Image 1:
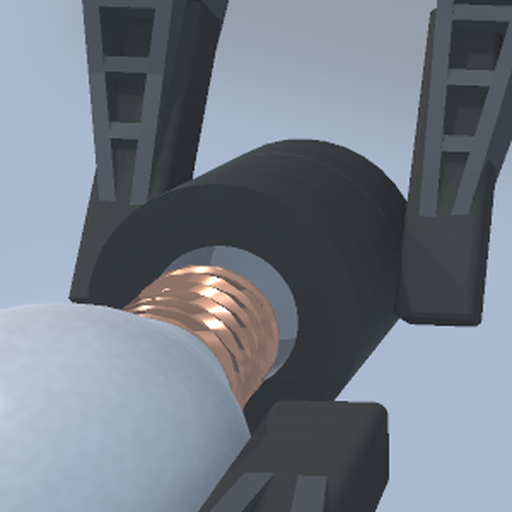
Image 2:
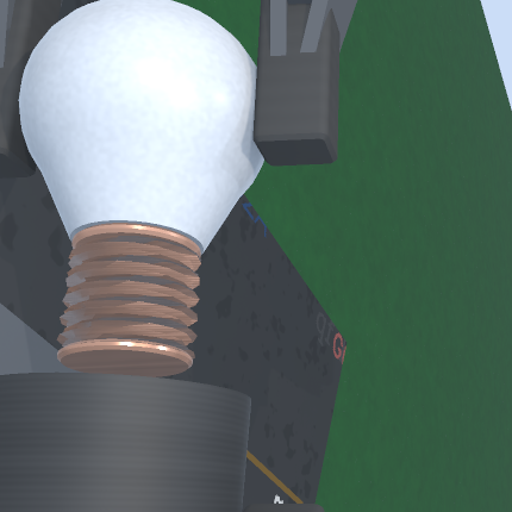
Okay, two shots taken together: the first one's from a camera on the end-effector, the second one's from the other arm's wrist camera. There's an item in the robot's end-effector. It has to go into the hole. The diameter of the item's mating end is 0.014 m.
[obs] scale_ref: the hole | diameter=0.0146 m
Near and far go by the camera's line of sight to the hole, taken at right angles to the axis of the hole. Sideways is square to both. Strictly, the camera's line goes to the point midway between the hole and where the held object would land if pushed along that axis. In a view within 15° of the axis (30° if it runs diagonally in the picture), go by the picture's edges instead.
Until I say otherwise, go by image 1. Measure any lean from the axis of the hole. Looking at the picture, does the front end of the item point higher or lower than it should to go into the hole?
higher
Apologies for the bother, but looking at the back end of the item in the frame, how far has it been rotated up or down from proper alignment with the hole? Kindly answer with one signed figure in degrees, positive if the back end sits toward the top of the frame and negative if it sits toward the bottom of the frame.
-3°
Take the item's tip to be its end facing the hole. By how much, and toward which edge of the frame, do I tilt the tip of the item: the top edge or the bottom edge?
3° toward the bottom edge
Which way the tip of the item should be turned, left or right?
It should be turned to the right.
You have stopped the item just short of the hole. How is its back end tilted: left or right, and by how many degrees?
Right, 3°
